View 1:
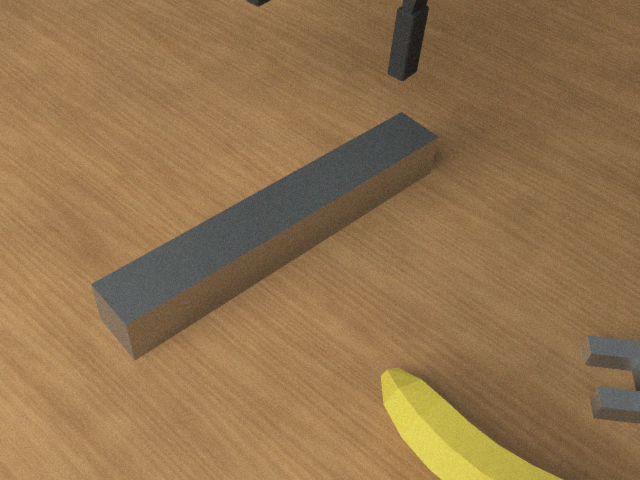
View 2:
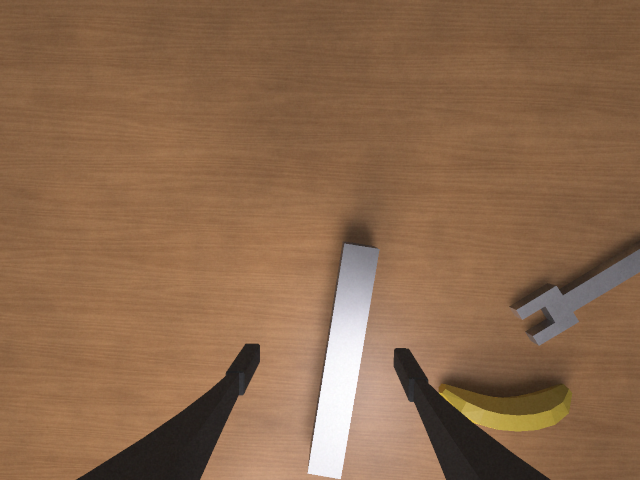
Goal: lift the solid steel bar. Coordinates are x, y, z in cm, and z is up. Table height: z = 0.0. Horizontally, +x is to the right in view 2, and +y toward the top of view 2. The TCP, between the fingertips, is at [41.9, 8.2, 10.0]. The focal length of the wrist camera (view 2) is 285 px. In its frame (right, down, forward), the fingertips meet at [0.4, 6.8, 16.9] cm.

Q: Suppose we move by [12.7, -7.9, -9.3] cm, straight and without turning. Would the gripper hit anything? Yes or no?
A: Yes

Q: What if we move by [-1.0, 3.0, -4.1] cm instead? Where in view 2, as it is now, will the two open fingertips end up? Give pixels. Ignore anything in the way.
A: [259, 288] and [368, 290]

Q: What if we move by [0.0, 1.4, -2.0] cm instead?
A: [266, 319] and [387, 322]

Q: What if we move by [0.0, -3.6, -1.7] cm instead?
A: [266, 394] and [386, 398]

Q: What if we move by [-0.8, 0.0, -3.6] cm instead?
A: [261, 330] and [371, 333]
